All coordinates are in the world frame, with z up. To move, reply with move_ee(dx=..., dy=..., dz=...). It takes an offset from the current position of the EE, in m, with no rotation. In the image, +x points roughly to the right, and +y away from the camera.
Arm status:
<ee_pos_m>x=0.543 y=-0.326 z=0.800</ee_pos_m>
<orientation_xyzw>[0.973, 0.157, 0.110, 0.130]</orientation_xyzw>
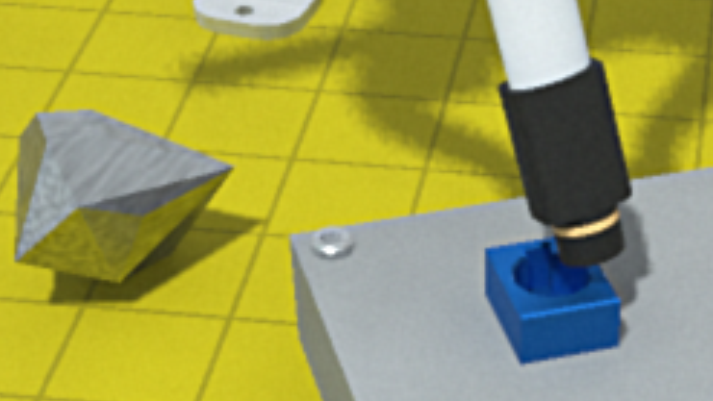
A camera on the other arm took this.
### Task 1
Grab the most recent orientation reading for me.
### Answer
[0.973, 0.157, 0.110, 0.130]

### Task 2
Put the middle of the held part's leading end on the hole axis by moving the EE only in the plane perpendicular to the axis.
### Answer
move_ee(dx=-0.006, dy=0.000, dz=0.000)

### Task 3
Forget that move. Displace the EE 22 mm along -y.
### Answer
move_ee(dx=0.000, dy=-0.022, dz=0.000)
